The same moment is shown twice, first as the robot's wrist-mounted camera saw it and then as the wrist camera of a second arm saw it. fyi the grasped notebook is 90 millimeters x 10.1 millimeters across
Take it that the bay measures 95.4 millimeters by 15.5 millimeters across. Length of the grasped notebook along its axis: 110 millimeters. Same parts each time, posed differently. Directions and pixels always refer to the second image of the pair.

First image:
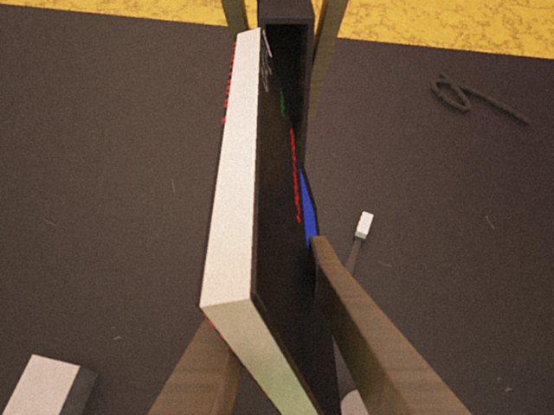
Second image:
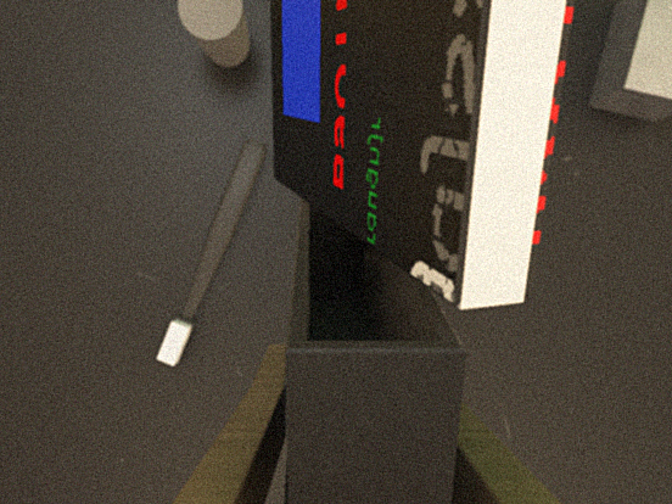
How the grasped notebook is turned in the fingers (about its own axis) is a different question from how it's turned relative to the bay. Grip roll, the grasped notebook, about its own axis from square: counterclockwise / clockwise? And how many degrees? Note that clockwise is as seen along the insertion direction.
17.4° counterclockwise
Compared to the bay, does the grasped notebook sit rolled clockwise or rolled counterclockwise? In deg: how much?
16.4° counterclockwise
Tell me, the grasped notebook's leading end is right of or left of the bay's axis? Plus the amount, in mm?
1 mm right
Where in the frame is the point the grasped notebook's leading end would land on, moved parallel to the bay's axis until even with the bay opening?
x=353, y=239

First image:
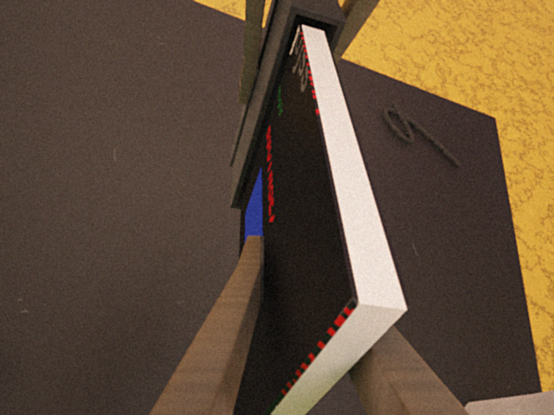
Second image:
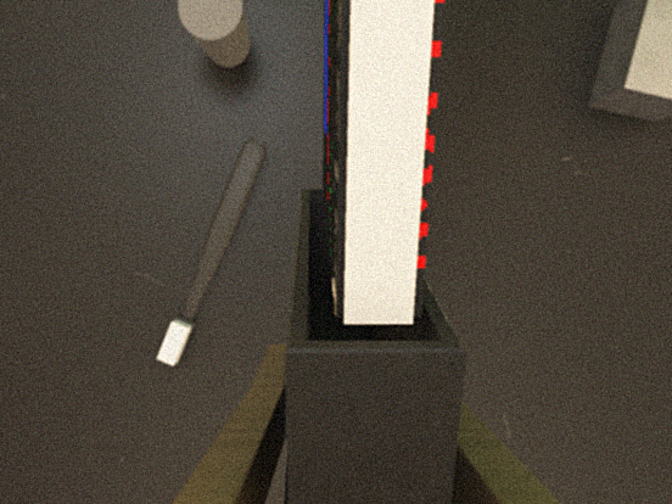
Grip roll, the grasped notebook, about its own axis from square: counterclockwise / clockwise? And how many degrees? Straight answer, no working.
14.9° clockwise
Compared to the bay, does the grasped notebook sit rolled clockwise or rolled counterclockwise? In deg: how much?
0.0°
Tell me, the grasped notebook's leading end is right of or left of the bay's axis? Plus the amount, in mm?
1 mm right
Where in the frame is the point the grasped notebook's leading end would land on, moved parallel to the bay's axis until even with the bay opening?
x=352, y=234

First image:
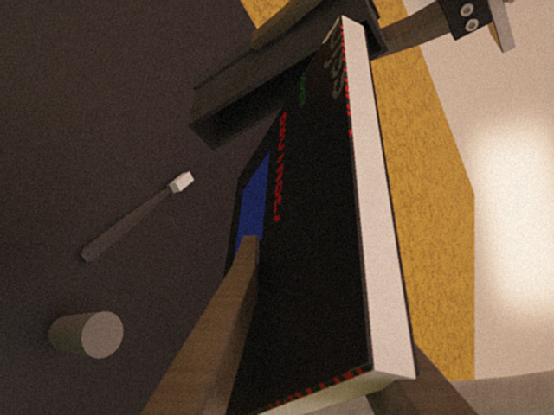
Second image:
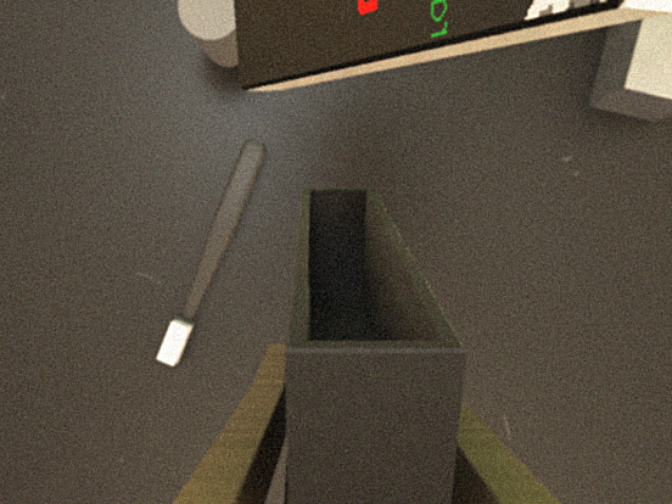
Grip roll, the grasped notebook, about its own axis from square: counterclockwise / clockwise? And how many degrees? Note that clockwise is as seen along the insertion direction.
24.0° clockwise
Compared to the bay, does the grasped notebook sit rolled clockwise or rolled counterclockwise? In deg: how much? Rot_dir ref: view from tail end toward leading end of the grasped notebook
29.9° counterclockwise
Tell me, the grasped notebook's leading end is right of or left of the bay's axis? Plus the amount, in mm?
4 mm right
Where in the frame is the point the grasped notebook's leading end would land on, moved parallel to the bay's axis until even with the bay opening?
x=370, y=244

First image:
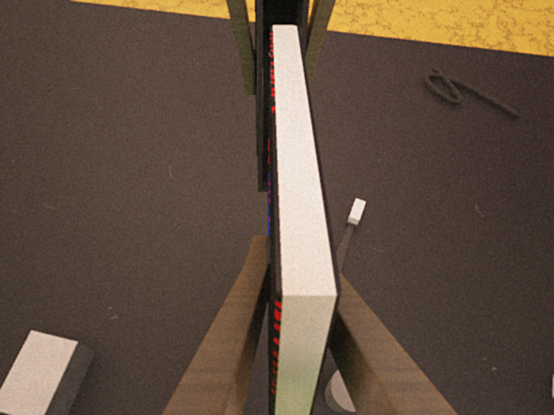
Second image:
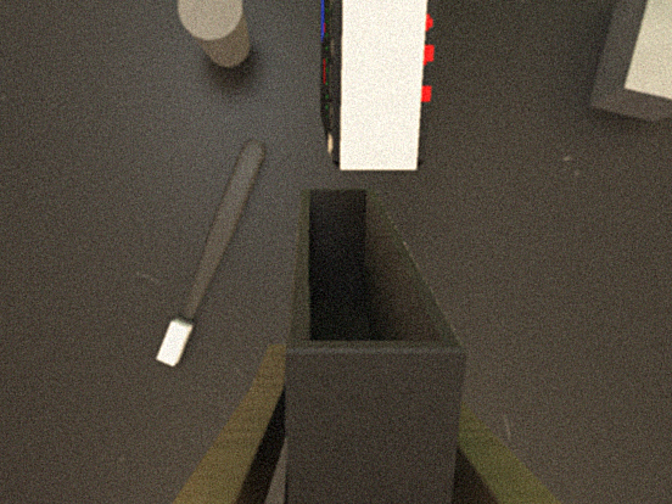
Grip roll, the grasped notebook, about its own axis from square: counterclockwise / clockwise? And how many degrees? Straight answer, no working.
0.0°
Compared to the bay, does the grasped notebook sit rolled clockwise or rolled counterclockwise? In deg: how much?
0.0°
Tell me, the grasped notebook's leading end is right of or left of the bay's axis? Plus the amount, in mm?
0 mm
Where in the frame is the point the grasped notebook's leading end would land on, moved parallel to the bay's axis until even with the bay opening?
x=348, y=234
